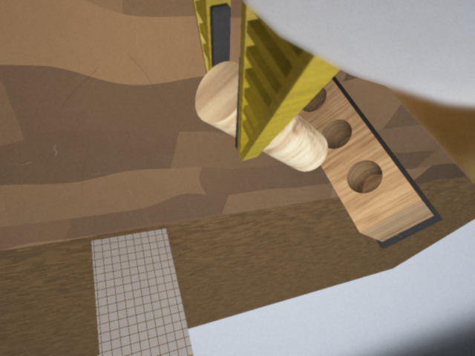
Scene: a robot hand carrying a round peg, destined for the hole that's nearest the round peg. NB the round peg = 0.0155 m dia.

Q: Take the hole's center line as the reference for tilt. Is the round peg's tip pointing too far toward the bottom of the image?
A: No
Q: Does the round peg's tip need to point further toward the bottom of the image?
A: Yes
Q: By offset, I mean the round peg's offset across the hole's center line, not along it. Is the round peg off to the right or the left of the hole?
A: It's off to the left.
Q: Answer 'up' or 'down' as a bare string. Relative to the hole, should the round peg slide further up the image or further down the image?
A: up
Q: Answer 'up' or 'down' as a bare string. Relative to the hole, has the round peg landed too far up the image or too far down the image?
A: down
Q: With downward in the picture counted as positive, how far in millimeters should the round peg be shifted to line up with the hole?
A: -3 mm
